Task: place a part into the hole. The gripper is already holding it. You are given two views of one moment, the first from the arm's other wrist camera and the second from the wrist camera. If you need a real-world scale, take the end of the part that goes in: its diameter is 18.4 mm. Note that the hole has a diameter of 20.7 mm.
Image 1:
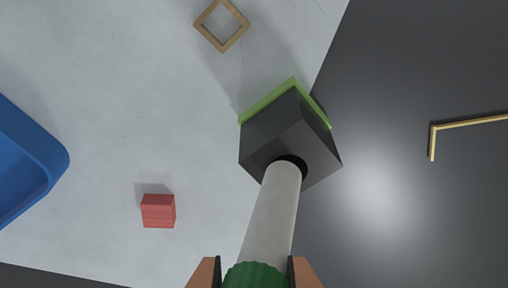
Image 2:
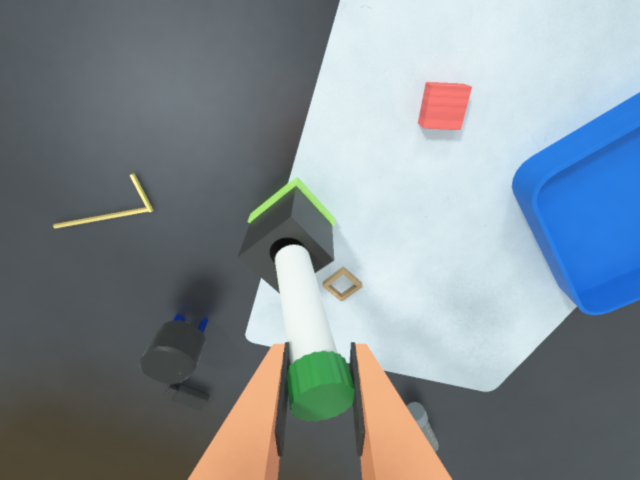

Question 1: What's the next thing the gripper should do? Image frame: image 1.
Swing the part's rear end 11 degrees right and 5 degrees farther from the camera, pivoting on its leading end. Move the part 2 mm right. Then guide it straight in.
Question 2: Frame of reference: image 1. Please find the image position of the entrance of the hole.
[287, 171]
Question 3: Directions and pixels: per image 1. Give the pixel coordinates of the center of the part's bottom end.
[283, 175]
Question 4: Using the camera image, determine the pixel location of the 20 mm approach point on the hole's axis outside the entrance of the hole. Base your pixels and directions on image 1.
[291, 196]
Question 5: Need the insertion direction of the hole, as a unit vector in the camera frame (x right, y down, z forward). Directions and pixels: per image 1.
[0.00, -0.52, 0.85]
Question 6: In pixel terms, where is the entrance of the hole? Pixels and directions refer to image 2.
[288, 253]
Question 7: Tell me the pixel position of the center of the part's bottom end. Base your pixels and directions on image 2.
[292, 258]
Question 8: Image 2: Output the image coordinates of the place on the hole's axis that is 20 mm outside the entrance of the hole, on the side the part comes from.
[284, 276]
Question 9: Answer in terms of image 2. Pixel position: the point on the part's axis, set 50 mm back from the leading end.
[308, 330]
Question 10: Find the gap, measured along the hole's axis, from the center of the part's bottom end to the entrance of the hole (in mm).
4 mm
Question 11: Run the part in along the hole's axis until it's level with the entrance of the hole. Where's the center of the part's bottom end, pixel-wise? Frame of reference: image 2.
[292, 253]
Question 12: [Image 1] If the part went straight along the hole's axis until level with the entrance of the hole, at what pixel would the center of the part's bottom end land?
[283, 170]
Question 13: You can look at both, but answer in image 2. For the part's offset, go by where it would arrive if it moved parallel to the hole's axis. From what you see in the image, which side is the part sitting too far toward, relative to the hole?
The right
